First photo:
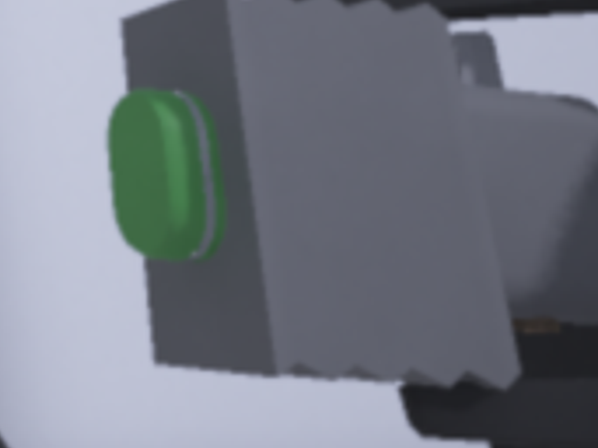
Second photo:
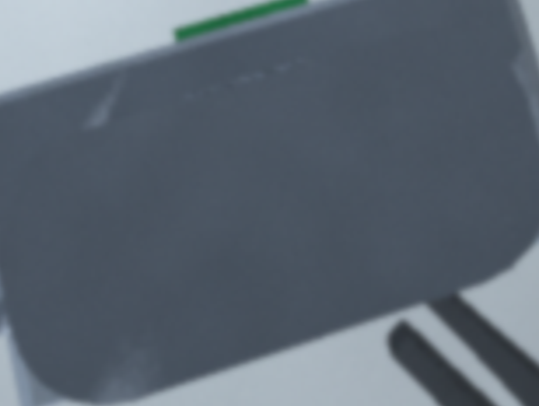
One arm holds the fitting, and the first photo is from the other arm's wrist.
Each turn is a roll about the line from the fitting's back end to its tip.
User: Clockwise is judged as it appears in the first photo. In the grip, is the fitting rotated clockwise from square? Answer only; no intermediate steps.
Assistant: Yes

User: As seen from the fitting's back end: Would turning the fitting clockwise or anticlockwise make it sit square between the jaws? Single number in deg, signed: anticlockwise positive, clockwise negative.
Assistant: -12

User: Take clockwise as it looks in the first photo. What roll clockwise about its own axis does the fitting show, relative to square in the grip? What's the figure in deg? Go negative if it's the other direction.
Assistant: 12

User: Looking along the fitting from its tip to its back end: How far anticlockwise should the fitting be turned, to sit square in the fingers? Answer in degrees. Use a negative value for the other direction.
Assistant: 12
